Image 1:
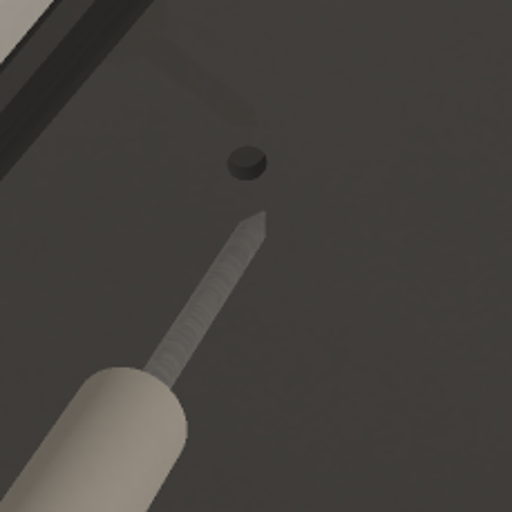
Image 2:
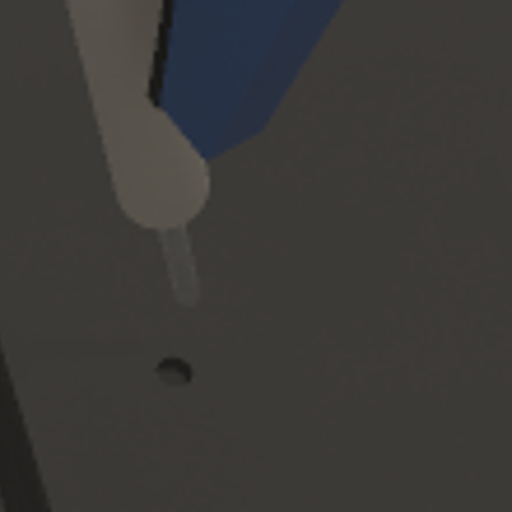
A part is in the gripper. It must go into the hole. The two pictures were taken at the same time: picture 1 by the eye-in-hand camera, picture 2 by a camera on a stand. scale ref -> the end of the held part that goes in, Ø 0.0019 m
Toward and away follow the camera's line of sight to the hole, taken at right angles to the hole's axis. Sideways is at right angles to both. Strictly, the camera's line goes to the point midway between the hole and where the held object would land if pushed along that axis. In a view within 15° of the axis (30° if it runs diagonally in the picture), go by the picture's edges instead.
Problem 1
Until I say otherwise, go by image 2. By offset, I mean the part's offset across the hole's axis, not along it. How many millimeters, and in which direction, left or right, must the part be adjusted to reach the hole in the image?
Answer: 1 mm, right

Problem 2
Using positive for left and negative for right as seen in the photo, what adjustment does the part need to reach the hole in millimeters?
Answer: -1 mm

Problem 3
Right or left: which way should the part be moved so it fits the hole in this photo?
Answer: right

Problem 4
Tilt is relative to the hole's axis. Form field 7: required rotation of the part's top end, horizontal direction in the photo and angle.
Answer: Right, 11°

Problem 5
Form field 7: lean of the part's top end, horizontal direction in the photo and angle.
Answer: Left, 11°

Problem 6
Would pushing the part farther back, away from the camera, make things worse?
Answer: Yes

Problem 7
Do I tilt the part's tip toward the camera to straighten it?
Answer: Yes.

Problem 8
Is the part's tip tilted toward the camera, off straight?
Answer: No.

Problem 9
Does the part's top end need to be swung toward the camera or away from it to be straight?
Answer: The top end needs to be swung away from the camera.
